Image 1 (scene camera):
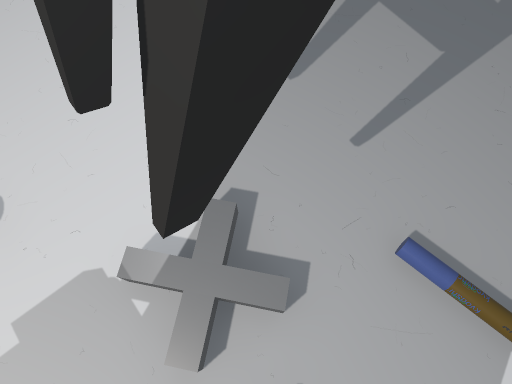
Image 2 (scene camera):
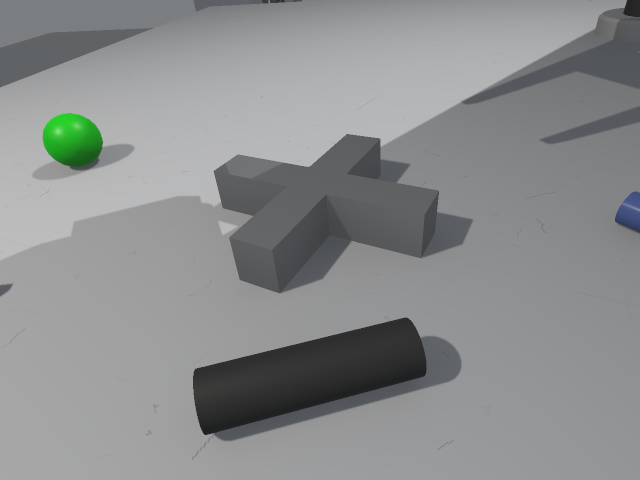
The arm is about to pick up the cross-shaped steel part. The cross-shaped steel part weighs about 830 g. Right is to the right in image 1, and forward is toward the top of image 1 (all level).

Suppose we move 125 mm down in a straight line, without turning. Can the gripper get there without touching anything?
No
